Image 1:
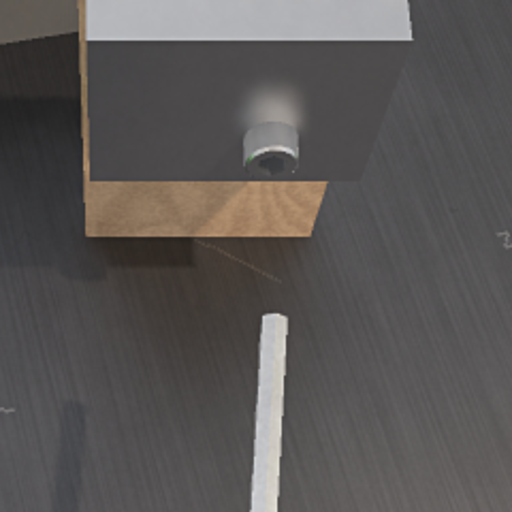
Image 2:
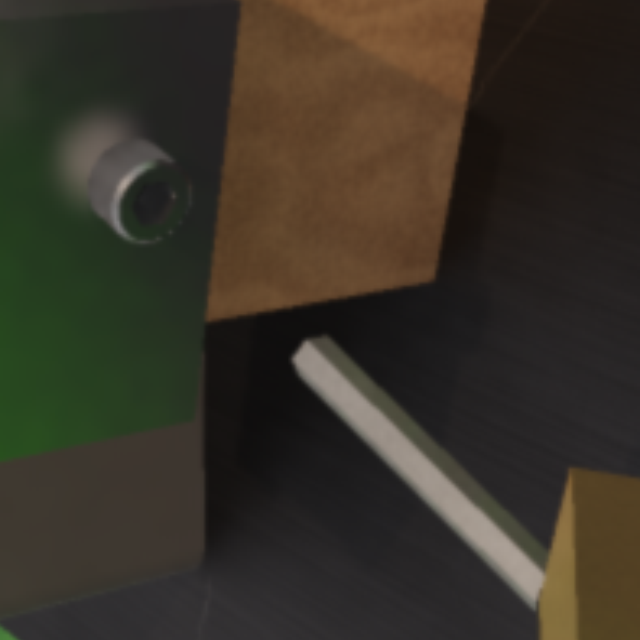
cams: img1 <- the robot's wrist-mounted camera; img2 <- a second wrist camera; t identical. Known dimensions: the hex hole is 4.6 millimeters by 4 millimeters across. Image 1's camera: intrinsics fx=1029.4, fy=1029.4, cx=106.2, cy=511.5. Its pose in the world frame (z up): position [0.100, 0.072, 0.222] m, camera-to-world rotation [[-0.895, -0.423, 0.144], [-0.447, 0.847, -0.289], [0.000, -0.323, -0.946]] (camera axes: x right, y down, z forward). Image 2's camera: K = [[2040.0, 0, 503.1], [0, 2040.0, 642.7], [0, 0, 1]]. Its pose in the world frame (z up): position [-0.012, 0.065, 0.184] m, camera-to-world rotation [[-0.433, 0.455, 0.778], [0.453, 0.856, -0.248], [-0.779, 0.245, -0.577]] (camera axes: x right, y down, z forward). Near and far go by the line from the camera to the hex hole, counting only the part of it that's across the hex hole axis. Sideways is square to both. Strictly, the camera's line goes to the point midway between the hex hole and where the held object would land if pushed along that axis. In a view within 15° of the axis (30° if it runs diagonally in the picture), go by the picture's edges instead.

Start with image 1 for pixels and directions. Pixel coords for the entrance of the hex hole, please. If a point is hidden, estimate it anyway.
[271, 166]
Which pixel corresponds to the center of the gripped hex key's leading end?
[274, 318]
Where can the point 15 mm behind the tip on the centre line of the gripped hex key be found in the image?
[268, 419]
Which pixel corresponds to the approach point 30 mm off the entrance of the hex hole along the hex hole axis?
[283, 349]
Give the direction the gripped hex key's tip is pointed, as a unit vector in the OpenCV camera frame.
[0.10, -0.95, 0.28]
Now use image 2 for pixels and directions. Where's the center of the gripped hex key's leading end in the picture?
[311, 353]
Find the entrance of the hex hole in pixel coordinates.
[154, 203]
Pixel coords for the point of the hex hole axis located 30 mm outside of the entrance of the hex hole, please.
[346, 372]
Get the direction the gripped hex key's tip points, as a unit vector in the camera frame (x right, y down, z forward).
[-0.61, -0.63, 0.49]
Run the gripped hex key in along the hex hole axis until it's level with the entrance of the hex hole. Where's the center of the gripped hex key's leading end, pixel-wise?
[153, 214]
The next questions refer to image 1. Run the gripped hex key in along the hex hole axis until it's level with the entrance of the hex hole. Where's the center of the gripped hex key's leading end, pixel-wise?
[265, 166]
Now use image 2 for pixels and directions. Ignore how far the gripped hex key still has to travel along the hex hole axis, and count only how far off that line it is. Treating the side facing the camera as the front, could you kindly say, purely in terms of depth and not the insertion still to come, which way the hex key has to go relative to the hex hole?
Toward the front
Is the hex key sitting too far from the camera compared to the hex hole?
Yes
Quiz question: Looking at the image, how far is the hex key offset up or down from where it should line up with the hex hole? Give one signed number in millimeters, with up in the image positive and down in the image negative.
-1 mm
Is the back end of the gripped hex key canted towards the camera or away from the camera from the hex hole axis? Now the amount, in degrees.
6 deg away
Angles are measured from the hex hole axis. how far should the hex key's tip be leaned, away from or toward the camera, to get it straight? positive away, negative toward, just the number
+6°
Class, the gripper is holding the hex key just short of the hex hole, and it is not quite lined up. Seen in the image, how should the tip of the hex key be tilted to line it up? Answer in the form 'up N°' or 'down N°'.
down 3°
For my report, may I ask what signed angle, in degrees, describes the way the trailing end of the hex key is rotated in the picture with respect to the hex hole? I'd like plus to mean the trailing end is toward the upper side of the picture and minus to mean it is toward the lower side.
-3°
